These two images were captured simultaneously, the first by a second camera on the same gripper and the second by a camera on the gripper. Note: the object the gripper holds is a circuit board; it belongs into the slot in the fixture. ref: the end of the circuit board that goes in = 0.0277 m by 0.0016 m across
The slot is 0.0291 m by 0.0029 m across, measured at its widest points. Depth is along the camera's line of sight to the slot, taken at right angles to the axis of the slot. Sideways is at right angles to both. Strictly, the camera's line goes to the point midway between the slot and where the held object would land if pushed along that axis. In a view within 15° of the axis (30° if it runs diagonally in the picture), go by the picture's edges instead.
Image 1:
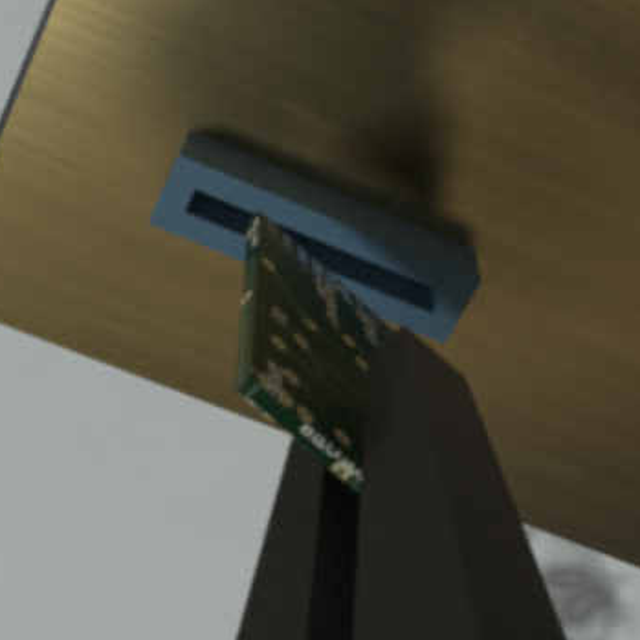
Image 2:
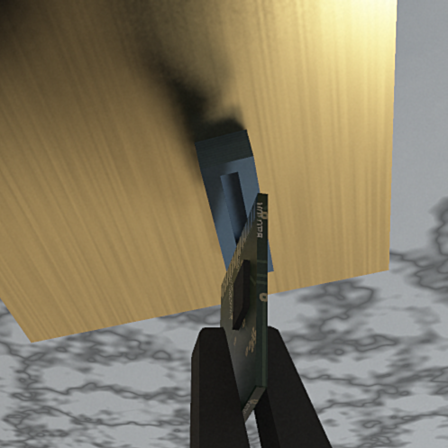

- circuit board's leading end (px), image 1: (354, 304)
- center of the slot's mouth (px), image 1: (316, 252)
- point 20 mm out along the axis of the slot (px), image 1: (303, 373)
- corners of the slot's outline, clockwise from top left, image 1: (194, 188), (445, 292), (433, 314), (184, 211)
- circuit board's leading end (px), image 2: (242, 242)
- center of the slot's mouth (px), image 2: (240, 224)
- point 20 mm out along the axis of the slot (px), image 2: (262, 319)
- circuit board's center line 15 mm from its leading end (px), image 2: (241, 318)
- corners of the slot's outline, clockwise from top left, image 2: (220, 175), (238, 171), (257, 266), (241, 269)
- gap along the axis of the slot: 0.7 cm
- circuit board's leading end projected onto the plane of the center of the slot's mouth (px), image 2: (235, 210)
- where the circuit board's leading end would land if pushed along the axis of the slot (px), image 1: (355, 266)
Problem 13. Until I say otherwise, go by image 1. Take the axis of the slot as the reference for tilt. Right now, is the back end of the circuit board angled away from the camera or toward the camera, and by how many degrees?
Toward the camera, 10 degrees
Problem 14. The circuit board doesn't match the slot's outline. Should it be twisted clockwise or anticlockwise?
anticlockwise
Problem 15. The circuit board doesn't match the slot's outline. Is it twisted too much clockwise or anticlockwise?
clockwise
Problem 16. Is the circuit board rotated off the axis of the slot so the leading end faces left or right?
left
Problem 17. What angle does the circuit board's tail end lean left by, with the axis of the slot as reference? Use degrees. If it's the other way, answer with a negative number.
-5
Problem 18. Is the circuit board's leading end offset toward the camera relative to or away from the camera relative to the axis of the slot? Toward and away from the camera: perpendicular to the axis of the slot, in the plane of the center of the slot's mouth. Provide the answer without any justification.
away
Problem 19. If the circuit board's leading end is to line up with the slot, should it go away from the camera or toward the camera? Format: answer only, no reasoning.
toward
